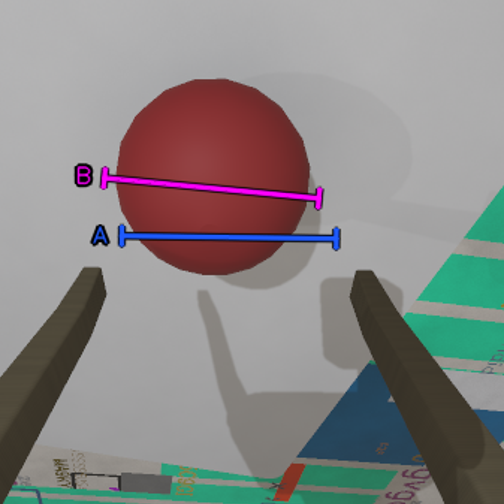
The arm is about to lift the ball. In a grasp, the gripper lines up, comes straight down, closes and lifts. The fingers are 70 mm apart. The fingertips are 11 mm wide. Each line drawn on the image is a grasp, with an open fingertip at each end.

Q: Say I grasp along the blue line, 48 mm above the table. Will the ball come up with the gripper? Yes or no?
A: No
